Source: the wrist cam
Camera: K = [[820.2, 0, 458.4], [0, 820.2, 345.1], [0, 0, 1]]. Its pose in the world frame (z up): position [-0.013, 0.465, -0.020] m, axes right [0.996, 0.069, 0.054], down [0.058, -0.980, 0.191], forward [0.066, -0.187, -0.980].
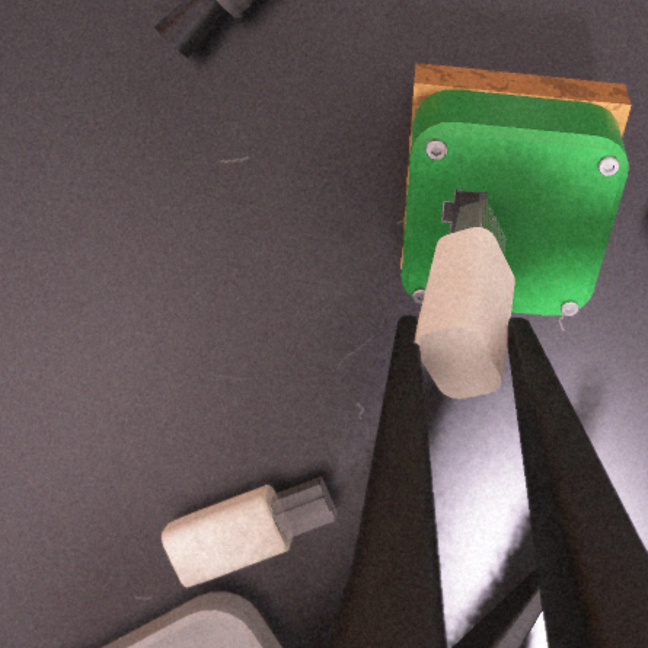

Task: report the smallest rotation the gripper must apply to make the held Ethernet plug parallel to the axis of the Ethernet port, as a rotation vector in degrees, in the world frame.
[1, 6, 4]

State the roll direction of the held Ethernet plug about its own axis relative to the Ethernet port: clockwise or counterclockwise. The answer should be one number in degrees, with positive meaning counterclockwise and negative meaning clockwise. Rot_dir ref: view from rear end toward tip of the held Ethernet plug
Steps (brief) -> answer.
Across its tip, its midline runs from (466, 227) to (501, 217)
Matched to the Ethernet port, that would run from (464, 219) to (502, 225)
So it's rolled about 30° counterclockwise
Answer: 30

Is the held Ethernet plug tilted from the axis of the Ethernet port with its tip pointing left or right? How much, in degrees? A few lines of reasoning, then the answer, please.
Tip at (483, 222)
30 mm back along its center line: (468, 309)
If it were straight, that would be at (486, 312)
The difference has a component of 17.8 px left
At about 4.99 px/mm, that's 17.8 / 4.99 = 3.6 mm
Its rear end leans asin(3.6 / 30) = 7° that way, so its tip points right
Answer: 7 degrees right

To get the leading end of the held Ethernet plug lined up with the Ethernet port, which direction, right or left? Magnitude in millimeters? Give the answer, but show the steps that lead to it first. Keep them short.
Tip at (483, 222), Ethernet port at (468, 213)
Gap along the axis ≈ 3.8 mm
Pushed straight in, it lands at (483, 212)
Its miss has a component of 15.5 px right
Scale that way ≈ 4.35 px/mm
Offset = 15.5 / 4.35 = 3.6 mm
Answer: 3.6 mm left

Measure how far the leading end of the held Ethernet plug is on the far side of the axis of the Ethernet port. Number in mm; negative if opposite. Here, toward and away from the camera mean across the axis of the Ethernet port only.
-0.2

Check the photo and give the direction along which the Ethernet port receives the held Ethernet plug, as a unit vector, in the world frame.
[0.01, 0.56, -0.83]

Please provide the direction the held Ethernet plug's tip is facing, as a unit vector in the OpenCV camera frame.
[0.13, -0.69, 0.72]

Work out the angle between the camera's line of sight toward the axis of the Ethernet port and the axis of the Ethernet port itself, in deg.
36
